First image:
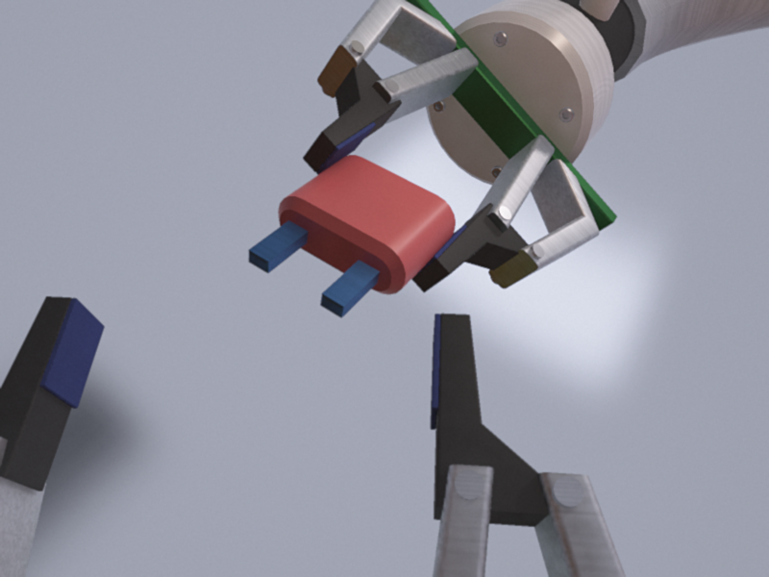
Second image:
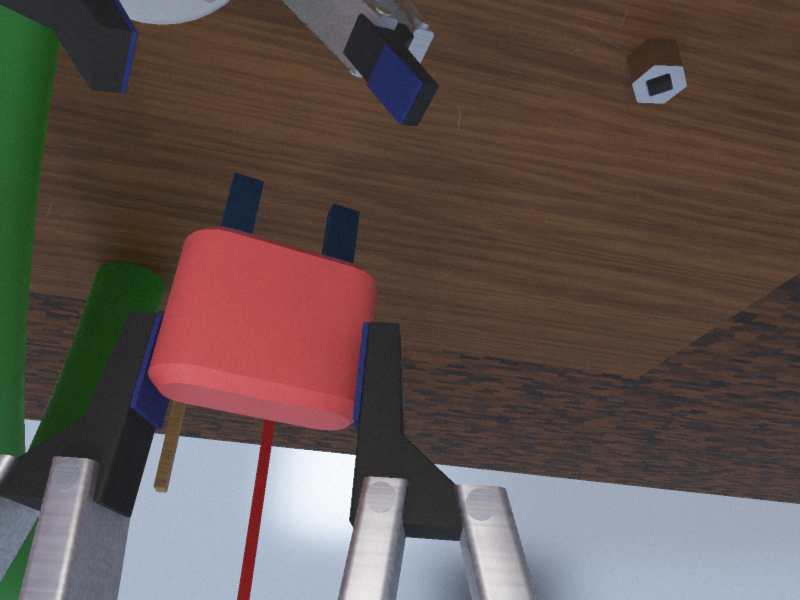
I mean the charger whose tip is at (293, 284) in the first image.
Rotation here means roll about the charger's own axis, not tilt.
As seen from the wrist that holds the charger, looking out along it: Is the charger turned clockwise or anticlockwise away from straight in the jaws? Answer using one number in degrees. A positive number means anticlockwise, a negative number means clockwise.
-26
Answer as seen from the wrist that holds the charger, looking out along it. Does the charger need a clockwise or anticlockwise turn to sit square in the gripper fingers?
Anticlockwise
